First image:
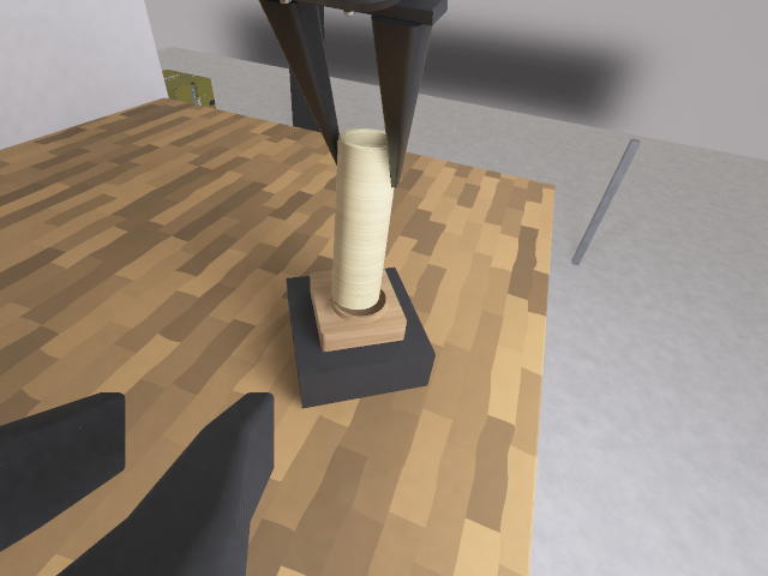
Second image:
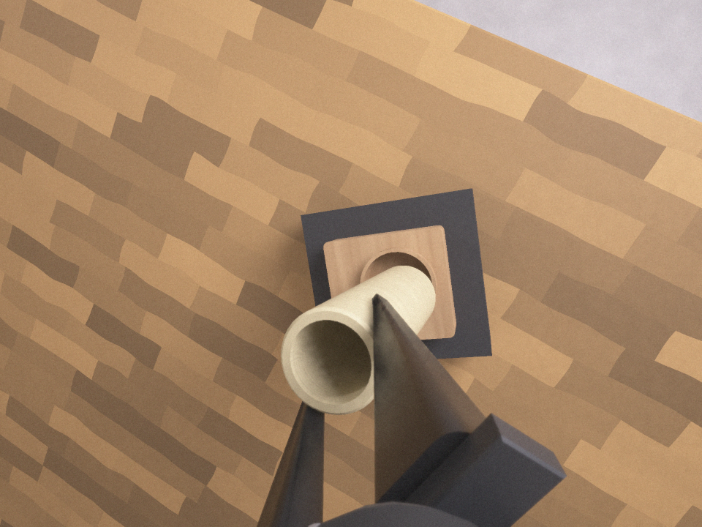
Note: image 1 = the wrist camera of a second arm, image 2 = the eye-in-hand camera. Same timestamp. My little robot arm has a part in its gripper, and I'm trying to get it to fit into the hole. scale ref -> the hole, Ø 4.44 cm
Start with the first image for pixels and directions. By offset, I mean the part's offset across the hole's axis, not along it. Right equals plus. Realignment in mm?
3.9 mm

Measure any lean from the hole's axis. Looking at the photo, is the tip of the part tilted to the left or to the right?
To the left.

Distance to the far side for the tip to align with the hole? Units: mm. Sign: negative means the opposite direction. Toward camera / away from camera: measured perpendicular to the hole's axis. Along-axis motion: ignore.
6.0

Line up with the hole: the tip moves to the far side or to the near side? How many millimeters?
6.0 mm to the far side

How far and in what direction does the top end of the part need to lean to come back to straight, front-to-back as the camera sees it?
3° toward the camera

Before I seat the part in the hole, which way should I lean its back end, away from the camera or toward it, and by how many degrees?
Toward the camera, by 3 degrees.
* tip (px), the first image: x=355, y=293
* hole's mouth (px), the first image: x=360, y=297
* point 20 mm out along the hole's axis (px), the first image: x=361, y=279
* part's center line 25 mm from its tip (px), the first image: x=357, y=269
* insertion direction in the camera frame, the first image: [-0.08, 0.76, 0.65]
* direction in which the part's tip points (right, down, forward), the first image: [-0.11, 0.78, 0.61]
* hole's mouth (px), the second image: x=397, y=286
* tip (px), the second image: x=403, y=297
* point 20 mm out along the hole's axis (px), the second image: x=391, y=293
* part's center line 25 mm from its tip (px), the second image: x=394, y=305
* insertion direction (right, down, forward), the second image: [0.27, -0.15, 0.95]
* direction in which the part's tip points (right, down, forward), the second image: [0.31, -0.11, 0.94]
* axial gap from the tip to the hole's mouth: 9.2 mm
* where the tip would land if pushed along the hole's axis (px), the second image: x=405, y=294
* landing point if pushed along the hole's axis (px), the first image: x=355, y=302

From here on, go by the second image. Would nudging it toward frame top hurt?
No

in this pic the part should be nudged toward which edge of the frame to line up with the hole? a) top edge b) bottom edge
a

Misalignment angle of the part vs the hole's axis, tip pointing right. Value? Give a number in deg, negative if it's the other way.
3

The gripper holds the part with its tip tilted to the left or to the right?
The tip is tilted to the right.
